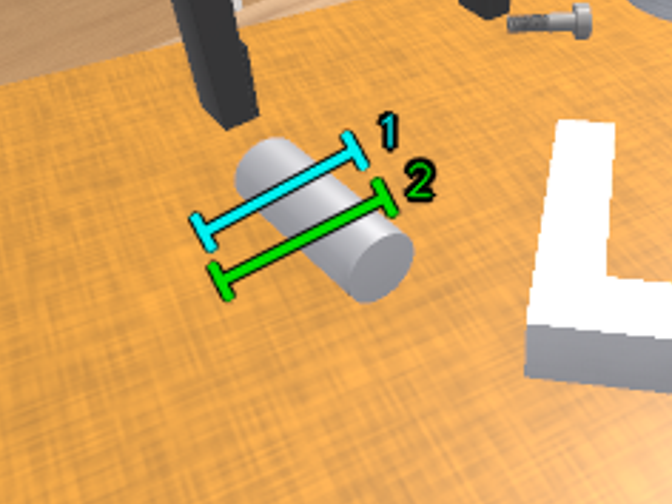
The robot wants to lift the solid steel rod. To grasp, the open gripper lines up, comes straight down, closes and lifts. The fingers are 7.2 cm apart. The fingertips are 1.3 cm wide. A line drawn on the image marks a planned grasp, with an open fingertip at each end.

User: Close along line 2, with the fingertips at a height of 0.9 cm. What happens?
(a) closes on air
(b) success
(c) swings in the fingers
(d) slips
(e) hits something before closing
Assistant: b
